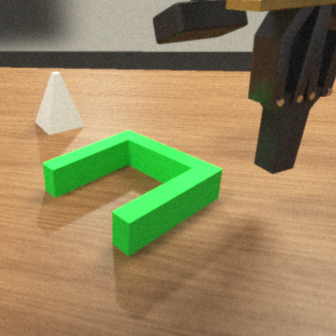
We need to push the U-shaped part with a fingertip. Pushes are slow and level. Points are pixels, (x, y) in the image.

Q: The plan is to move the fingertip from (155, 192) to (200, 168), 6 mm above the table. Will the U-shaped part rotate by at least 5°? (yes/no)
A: yes

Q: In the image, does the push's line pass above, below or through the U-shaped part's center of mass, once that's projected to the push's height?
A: Below it

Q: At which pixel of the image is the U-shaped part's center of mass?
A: (138, 175)

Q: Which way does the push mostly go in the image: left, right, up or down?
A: right
